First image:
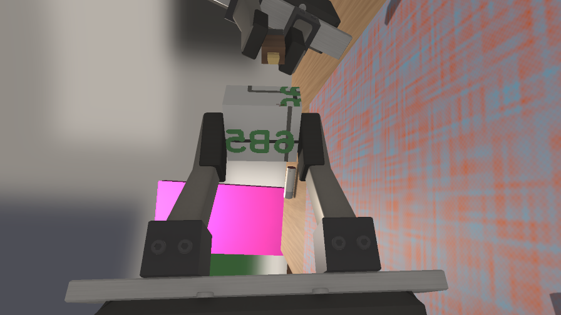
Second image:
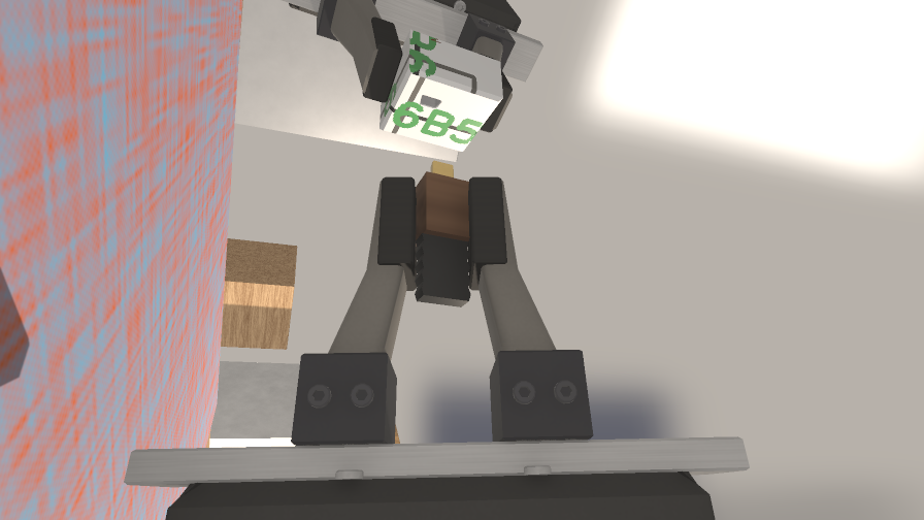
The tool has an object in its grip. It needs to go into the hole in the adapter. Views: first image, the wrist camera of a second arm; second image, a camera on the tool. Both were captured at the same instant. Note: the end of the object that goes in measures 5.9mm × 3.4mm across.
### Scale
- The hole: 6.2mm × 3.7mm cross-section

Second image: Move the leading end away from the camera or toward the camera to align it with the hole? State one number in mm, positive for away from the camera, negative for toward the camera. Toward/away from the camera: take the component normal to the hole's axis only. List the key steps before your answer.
The second image: leading end at (441, 166), hole at (429, 102)
The first image: leading end at (273, 61), hole at (274, 104)
Let g be the gap along the axis, d the offset away from the second image's camera, and s the offset to the right in the second image
s ≈ 3.2 mm
In the second image it looks 16.2 mm out along the axis: 0.74 g + 0.68 d - 0.01 s = 16.2
In the first image it looks 21.0 mm out along the axis: 0.53 g - 0.77 d + 0.36 s = 21.0
Solving: g = 27.9 mm, d = -6.5 mm
Answer: 6.5
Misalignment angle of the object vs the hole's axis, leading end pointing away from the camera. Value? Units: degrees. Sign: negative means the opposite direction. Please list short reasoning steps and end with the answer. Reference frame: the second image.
Leading end at (441, 166)
30 mm back along its center line: (442, 269)
If it were straight, that would be at (441, 269)
The difference has a component of 0.1 px away from the camera
At about 1.72 px/mm, that's 0.1 / 1.72 = 0.1 mm
Its back end leans asin(0.1 / 30) = 0° that way
Answer: 0
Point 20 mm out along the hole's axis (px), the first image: (274, 82)
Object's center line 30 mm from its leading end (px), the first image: (272, 37)
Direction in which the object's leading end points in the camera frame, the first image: [0.03, 0.66, -0.75]
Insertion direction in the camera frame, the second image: [-0.02, -0.90, 0.44]
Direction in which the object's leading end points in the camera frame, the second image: [-0.03, -0.90, 0.44]
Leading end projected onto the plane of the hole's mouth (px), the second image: (440, 86)
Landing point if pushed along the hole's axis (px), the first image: (273, 90)
